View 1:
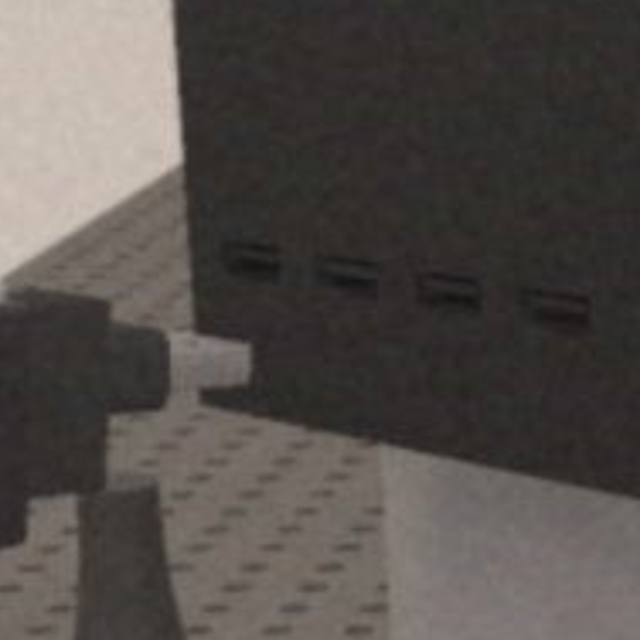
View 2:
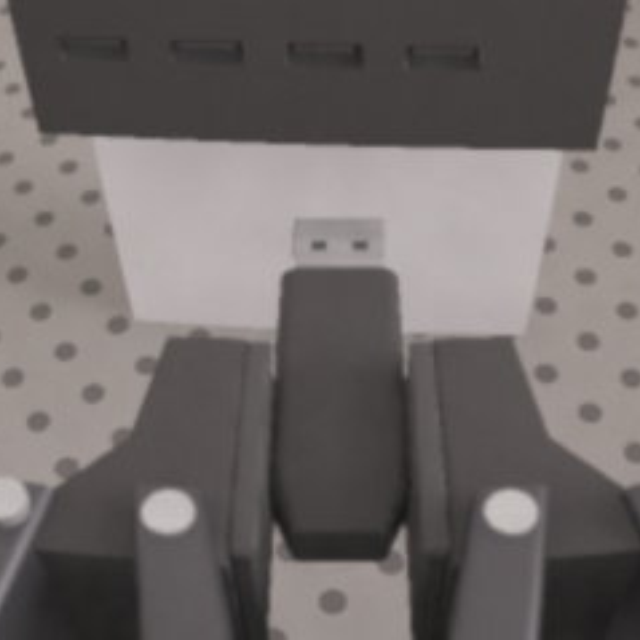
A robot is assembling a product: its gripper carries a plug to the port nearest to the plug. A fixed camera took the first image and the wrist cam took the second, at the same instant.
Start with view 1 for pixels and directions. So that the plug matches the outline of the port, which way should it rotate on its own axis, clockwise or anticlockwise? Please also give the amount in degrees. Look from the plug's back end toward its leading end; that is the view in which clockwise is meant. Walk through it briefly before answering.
Across its leading end, its midline runs from (216, 378) to (217, 338)
Matched to the port, that would run from (216, 378) to (217, 338)
So it's rolled about 0°
Answer: 0°
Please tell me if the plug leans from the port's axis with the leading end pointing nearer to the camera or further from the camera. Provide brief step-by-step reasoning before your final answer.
Leading end at (217, 358)
10 mm back along its center line: (146, 363)
If it were straight, that would be at (144, 373)
The difference has a component of 3.6 px nearer to the camera
At about 5.03 px/mm, that's 3.6 / 5.03 = 0.7 mm
Its back end leans asin(0.7 / 10) = 4° that way, so its leading end points further from the camera
Answer: Further
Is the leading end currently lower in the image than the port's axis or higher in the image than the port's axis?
Lower
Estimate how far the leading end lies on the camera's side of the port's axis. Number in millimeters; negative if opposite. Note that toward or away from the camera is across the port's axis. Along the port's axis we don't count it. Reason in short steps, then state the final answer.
View 1: leading end at (217, 358), port at (446, 295)
View 2: leading end at (339, 229), port at (323, 55)
Let g be the gap along the axis, d the offset away from view 1's camera, and s the offset downward in view 1
s ≈ 1.8 mm
In view 1 it looks 26.5 mm out along the axis: 0.79 g + 0.62 d = 26.5
In view 2 it looks 4.2 mm across the axis (right is positive): -0.95 d + 0.32 s = 4.2
Solving: g = 36.5 mm, d = -3.8 mm
Answer: +3.8
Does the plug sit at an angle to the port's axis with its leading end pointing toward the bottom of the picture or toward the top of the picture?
Down
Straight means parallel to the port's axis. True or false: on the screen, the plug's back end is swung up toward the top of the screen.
True
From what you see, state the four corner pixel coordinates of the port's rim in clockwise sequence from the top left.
(411, 269), (478, 280), (480, 321), (414, 310)
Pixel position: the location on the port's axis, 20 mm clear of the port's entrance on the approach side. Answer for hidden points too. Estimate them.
(312, 322)
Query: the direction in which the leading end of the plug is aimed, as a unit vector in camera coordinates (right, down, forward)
[0.77, -0.10, 0.63]
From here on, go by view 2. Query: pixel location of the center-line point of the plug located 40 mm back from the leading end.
(339, 475)
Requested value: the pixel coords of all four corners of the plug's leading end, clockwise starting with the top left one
(294, 216), (384, 216), (384, 241), (295, 241)
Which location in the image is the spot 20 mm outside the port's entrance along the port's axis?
(316, 139)
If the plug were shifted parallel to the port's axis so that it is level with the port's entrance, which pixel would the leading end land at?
(349, 60)
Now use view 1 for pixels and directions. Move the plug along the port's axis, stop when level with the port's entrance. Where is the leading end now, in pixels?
(469, 306)
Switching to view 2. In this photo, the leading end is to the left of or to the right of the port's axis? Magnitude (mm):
Right, 4.2 mm
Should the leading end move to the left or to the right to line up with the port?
Left
